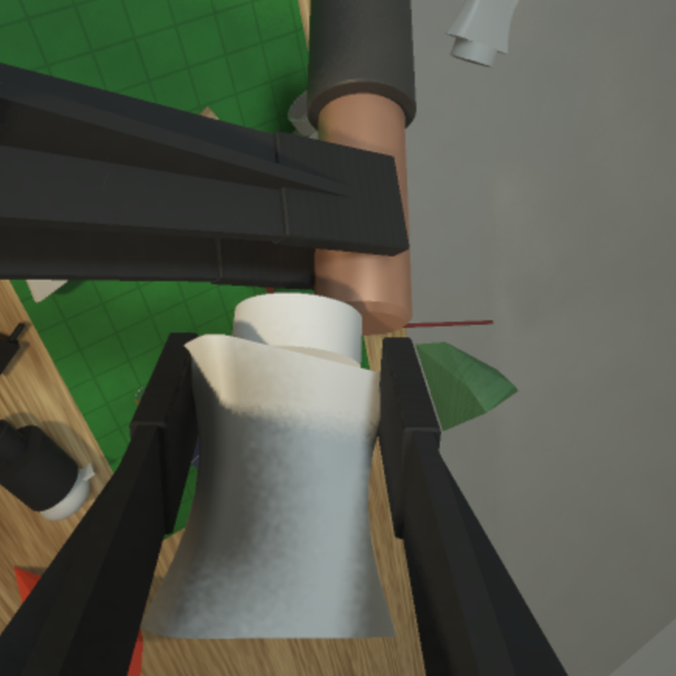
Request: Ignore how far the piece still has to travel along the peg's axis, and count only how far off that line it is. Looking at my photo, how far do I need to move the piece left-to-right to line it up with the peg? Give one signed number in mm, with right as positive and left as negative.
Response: +16.3 mm
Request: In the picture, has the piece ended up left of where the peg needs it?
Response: Yes
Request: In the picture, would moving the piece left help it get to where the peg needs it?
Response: No
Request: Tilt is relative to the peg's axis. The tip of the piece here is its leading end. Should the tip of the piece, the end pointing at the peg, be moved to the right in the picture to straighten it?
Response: No
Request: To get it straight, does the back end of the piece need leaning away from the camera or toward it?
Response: Away from the camera
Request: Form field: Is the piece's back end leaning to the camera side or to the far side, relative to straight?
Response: The back end leans 2° to the camera side.
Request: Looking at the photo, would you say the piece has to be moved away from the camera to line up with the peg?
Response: Yes
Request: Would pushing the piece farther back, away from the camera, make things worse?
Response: No
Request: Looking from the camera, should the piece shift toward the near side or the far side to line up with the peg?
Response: Far side
